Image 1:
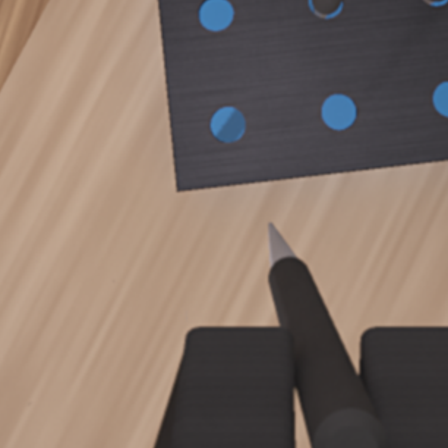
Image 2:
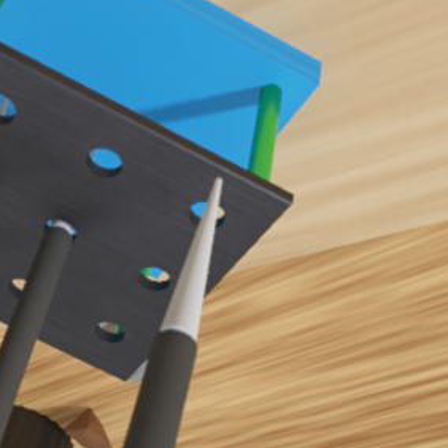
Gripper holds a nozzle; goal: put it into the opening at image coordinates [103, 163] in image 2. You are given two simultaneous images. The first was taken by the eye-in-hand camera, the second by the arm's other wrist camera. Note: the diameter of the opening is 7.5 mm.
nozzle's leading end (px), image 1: x=270, y=225
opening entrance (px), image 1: x=339, y=111
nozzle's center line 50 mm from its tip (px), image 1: x=294, y=293
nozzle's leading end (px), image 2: x=218, y=180
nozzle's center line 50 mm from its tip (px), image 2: x=163, y=390
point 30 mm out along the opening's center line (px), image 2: x=66, y=269
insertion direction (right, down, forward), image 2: [0.25, -0.69, 0.68]
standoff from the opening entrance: 13 mm
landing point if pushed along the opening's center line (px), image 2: x=227, y=135
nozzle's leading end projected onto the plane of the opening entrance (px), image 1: x=270, y=217
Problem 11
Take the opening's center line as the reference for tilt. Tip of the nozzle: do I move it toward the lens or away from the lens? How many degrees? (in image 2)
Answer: Toward the lens, 5°
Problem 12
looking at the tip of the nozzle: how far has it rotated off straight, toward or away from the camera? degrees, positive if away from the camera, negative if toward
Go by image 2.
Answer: +5°
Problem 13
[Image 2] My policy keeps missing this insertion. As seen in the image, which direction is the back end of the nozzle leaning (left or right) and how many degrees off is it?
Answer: Left, 2 degrees
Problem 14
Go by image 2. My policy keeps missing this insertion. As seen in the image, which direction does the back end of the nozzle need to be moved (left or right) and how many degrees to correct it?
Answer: Right, 2 degrees
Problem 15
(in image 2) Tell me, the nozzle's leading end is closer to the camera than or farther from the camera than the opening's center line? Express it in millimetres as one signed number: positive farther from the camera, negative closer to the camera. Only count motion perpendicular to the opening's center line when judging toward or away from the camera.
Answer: -15
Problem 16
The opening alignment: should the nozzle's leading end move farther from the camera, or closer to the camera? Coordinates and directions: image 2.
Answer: farther
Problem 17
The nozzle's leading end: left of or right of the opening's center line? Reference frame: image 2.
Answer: right
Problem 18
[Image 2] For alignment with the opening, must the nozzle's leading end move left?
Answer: yes
